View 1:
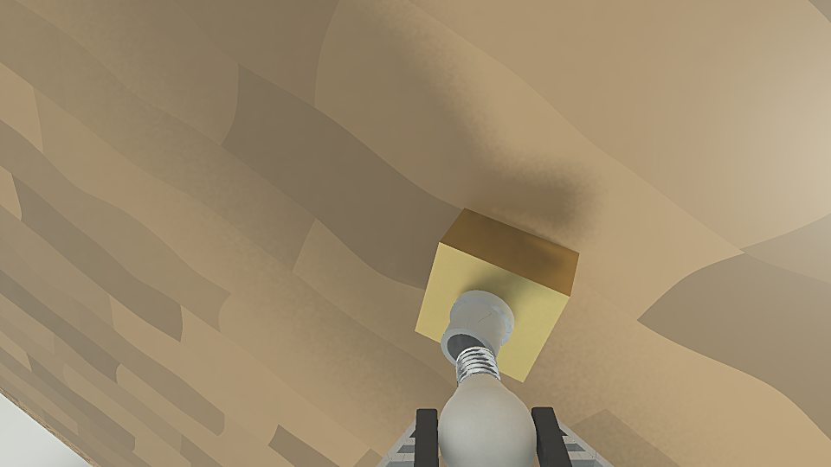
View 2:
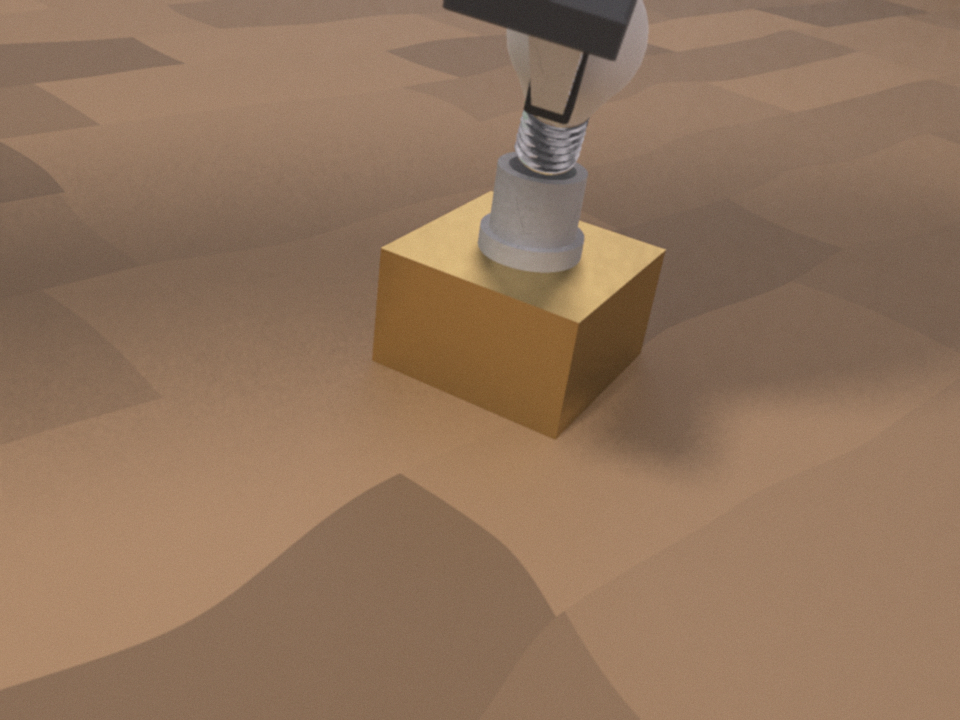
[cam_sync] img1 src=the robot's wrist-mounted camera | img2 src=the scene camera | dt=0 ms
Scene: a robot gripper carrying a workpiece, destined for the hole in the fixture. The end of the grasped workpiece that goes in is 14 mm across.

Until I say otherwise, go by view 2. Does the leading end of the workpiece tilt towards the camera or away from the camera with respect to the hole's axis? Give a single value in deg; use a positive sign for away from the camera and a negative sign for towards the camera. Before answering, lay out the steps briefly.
If it were straight, the workpiece would be seen about 72° from end-on
It's seen about 49° from end-on
Its rear end leans 72 - 49 = 23° towards the camera, so its leading end points away from the camera
Final answer: 23
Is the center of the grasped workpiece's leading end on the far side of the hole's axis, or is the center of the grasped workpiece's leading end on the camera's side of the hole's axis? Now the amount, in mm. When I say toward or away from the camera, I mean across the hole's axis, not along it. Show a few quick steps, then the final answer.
View 2: leading end at (545, 153), hole at (542, 167)
View 1: leading end at (476, 362), hole at (467, 351)
Let g be the gap along the axis, d the offset away from view 2's camera, and s the offset to the right in view 2
s ≈ 0.2 mm
In view 2 it looks 2.9 mm out along the axis: 0.94 g + 0.33 d = 2.9
In view 1 it looks 4.1 mm across the axis (right is positive): -0.9 d - 0.44 s = 4.1
Solving: g = 4.7 mm, d = -4.7 mm
Final answer: camera's side, 4.7 mm
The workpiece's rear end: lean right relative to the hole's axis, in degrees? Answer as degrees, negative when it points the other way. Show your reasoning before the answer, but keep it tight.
Leading end at (545, 153)
10 mm back along its center line: (555, 117)
If it were straight, that would be at (553, 107)
The difference has a component of 3.4 px right
At about 4.84 px/mm, that's 3.4 / 4.84 = 0.7 mm
Its rear end leans asin(0.7 / 10) = 4° that way, so its leading end points left
Final answer: 4
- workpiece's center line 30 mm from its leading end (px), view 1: (486, 433)
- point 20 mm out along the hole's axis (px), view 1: (447, 394)
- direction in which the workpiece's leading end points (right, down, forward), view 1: [0.04, -0.38, 0.92]
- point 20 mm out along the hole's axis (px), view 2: (557, 76)
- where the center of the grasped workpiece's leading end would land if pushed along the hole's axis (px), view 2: (542, 174)
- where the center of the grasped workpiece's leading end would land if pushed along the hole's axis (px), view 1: (480, 352)
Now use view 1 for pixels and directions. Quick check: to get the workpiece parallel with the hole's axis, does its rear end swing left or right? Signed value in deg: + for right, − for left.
-19
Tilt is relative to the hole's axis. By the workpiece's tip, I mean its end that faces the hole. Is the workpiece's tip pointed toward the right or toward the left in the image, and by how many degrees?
Toward the left, 19°
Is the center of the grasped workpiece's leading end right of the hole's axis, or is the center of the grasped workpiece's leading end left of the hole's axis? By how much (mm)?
right, 4.2 mm
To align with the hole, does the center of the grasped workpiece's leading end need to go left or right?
left
